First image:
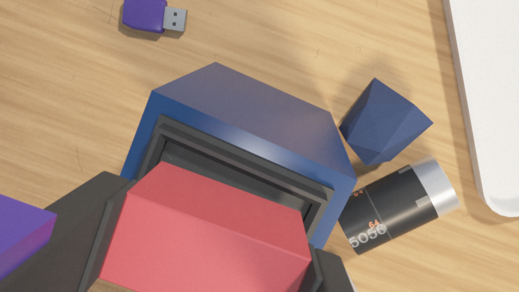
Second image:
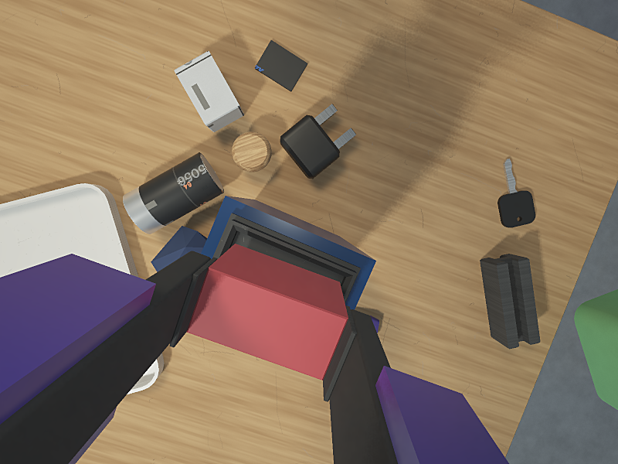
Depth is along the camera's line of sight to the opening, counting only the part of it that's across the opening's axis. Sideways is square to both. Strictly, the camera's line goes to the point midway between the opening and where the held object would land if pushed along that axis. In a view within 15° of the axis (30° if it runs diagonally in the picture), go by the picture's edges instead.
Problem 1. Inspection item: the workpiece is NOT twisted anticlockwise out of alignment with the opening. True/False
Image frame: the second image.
False
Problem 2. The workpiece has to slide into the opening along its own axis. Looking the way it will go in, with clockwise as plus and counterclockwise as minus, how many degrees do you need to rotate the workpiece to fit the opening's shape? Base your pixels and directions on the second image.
+3°
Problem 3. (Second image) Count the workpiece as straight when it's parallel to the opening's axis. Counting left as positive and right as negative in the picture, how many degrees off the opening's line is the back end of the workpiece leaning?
3°
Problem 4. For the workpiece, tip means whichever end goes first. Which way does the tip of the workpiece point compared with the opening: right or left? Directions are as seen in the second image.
Right
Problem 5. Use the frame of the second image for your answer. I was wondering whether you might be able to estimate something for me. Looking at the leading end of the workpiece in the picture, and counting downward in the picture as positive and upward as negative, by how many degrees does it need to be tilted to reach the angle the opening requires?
+5°
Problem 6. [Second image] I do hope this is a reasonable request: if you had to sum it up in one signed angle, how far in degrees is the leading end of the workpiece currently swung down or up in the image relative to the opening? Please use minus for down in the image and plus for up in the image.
+5°
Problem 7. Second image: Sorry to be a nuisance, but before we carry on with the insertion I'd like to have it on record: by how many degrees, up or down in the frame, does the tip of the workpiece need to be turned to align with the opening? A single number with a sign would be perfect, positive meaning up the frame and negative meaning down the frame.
-5°
